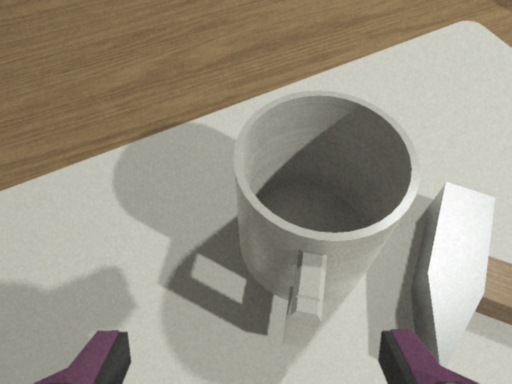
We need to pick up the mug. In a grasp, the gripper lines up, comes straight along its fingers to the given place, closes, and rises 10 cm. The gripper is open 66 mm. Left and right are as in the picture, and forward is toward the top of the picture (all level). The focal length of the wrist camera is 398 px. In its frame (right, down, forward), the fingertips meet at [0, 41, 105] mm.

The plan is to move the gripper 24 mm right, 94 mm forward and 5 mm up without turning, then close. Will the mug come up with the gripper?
No.

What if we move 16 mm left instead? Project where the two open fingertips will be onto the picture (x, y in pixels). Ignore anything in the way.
[68, 346] and [317, 345]
